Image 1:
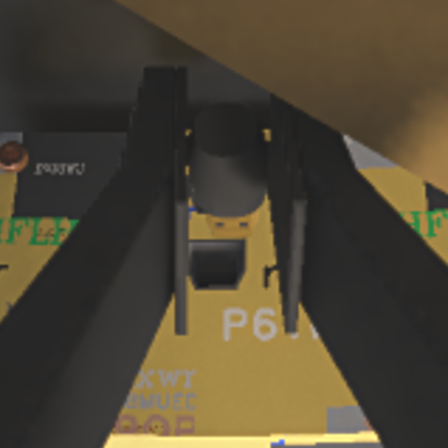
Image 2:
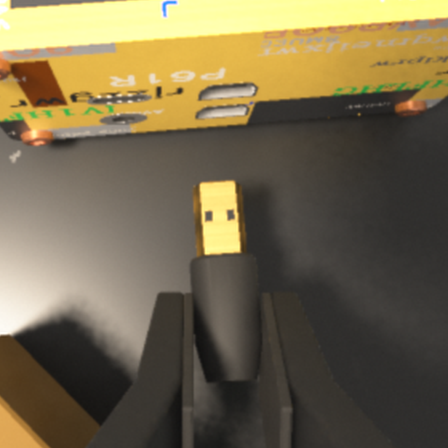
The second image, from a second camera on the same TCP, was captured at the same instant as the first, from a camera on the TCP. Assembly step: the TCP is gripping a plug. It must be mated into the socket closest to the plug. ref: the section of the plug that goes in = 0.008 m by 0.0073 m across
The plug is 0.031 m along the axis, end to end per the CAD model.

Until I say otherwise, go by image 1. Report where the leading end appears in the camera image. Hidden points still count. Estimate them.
(232, 214)
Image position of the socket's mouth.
(216, 264)
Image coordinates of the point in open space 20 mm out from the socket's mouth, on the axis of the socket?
(207, 211)
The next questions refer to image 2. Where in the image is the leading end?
(216, 186)
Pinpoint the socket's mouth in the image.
(228, 91)
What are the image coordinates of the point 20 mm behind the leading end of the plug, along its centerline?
(226, 308)
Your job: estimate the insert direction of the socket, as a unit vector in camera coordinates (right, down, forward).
[-0.09, -0.98, 0.18]
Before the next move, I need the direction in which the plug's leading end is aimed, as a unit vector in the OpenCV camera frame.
[-0.07, -0.96, 0.28]
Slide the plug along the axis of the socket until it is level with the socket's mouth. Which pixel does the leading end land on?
(208, 94)
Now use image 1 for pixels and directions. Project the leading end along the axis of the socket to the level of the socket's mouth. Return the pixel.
(237, 256)
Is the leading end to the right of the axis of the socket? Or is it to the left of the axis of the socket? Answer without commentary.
Right
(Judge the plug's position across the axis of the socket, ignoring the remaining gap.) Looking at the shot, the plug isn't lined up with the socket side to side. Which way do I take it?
Left
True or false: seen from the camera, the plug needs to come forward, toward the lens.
True
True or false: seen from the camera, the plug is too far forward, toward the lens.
False
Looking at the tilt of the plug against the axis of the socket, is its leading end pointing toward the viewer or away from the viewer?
Away
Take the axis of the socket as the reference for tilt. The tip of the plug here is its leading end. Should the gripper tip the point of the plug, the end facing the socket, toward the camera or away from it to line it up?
Toward the camera
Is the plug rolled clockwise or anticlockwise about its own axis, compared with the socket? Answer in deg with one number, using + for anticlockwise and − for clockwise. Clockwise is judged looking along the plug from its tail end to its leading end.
2
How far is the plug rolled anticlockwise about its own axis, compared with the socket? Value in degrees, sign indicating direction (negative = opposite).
2
